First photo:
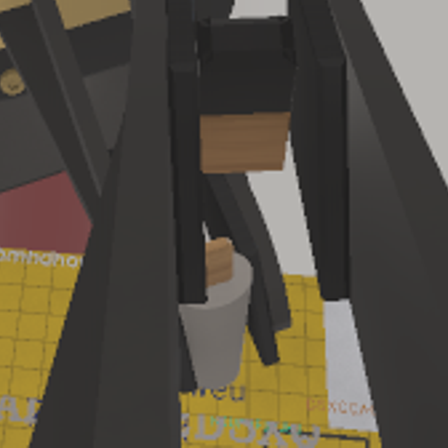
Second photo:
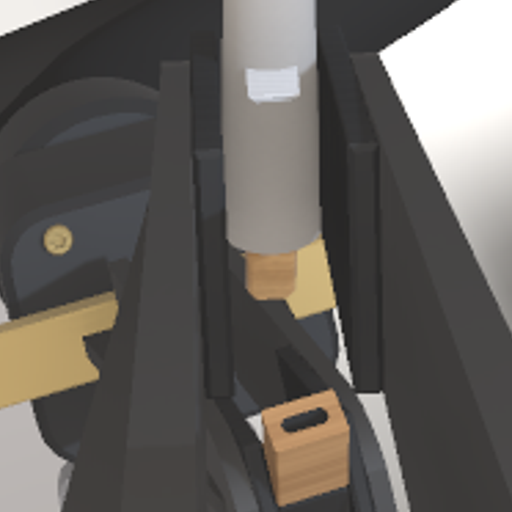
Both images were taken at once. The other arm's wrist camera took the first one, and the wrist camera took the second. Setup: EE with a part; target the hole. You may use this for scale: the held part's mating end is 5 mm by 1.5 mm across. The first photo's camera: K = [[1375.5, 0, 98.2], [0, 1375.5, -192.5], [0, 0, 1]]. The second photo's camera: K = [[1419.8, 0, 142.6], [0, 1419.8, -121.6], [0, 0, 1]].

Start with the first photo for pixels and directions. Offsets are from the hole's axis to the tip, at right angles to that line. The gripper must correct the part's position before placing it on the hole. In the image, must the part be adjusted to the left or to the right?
To the right
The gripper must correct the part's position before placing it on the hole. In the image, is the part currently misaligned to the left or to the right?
To the left
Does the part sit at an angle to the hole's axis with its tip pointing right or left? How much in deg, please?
1° left
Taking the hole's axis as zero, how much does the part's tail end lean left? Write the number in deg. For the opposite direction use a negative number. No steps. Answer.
-1
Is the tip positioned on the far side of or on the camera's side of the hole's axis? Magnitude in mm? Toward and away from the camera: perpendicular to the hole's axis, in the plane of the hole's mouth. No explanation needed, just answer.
2 mm to the camera's side
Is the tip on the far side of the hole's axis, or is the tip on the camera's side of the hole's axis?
Camera's side
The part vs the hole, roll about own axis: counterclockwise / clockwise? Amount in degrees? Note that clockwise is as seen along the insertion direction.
15° clockwise
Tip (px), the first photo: [211, 245]
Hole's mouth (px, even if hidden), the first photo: [239, 147]
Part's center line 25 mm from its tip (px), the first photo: [214, 314]
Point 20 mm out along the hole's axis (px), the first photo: [234, 219]
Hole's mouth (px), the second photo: [304, 420]
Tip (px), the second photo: [271, 294]
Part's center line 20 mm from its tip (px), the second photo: [270, 167]
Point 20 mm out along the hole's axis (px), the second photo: [302, 319]
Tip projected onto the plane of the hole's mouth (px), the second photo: [277, 413]
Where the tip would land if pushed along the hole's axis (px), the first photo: [214, 165]
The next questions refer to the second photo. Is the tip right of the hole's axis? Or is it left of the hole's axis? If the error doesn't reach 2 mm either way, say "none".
Left
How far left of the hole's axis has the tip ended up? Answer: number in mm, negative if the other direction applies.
3
